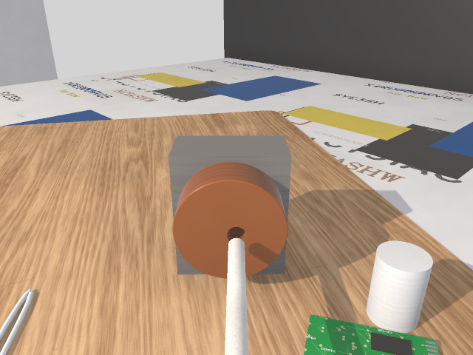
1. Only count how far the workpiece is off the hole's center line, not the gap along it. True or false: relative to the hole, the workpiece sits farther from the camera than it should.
True

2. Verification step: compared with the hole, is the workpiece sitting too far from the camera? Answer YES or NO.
YES

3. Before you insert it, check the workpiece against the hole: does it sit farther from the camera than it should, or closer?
Farther
